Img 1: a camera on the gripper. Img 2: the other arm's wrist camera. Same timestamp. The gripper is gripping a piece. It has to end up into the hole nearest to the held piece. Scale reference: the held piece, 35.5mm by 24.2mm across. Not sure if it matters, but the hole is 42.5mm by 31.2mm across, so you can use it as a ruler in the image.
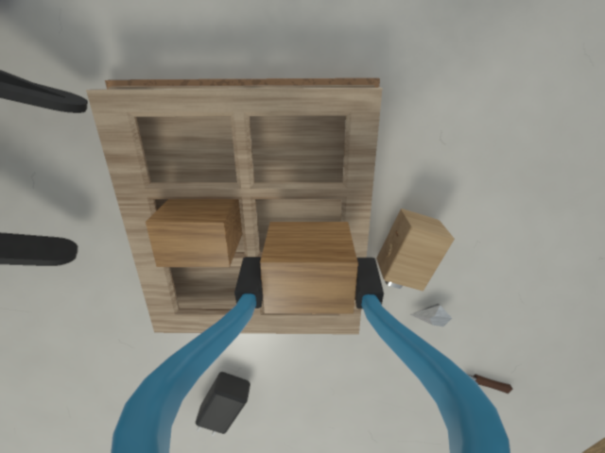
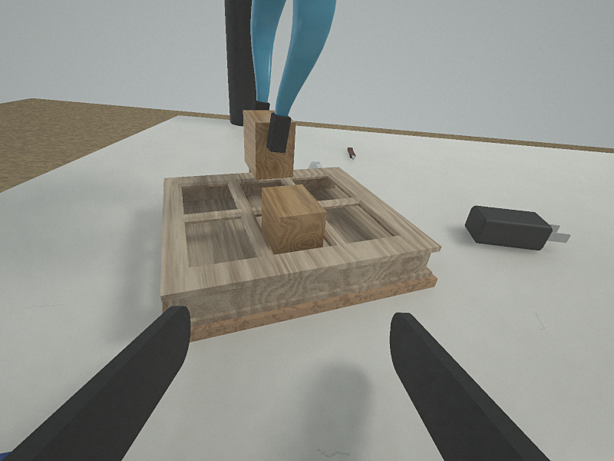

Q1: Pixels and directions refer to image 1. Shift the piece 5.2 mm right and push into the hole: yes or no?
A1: No. That move goes the wrong way. Shift the piece 5.2 mm left. Then push it straight in.
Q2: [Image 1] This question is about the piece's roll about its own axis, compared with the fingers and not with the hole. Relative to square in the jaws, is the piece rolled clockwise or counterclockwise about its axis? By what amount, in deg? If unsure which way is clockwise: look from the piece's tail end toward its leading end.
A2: 0°
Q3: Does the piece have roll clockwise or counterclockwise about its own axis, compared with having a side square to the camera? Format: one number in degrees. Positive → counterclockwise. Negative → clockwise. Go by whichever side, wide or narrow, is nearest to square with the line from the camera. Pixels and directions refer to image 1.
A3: 0
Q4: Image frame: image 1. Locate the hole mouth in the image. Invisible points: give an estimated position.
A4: [298, 229]
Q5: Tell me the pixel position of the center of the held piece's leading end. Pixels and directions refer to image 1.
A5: [308, 244]
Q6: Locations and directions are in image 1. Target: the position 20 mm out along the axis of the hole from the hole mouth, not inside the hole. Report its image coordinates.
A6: [297, 249]
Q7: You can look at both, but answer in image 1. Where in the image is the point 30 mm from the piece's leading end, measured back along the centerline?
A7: [308, 282]
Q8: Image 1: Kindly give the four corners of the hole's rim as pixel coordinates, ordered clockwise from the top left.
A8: [254, 200], [342, 200], [339, 255], [259, 255]
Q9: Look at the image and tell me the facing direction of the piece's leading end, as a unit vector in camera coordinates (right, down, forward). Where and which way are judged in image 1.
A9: [0.02, -0.45, 0.89]
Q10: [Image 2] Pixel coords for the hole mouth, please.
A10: [267, 190]
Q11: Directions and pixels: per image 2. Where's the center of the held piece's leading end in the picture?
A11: [267, 168]
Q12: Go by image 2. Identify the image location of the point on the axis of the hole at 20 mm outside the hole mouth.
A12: [267, 161]
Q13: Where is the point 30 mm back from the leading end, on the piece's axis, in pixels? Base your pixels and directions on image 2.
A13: [268, 122]
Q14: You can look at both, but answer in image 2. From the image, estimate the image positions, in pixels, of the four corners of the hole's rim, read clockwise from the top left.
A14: [238, 180], [280, 177], [299, 201], [251, 206]
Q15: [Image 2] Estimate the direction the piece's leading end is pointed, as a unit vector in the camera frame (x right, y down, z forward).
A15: [-0.06, 0.85, 0.53]
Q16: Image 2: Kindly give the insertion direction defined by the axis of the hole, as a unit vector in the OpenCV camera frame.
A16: [-0.06, 0.85, 0.53]
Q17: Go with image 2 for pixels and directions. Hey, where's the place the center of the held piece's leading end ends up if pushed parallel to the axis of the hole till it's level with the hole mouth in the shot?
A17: [267, 187]
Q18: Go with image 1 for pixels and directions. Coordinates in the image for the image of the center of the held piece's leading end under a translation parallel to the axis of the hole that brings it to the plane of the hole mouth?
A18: [309, 231]
